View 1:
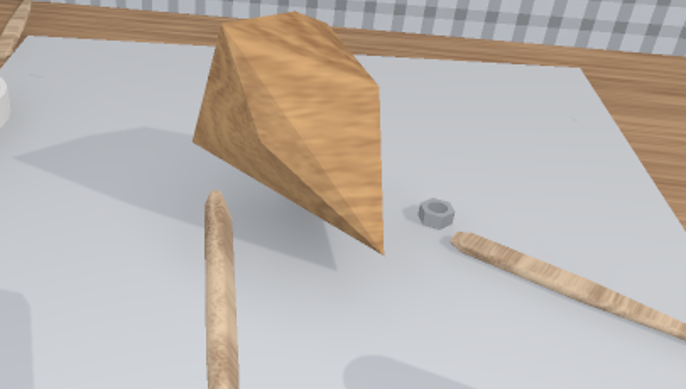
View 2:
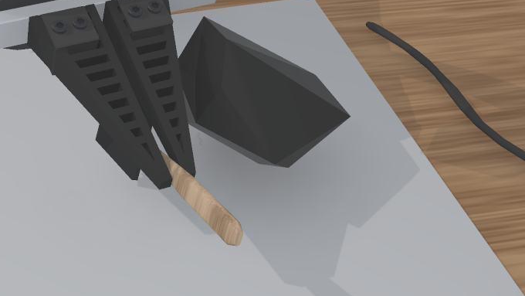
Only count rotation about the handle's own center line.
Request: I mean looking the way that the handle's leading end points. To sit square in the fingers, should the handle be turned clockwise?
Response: yes
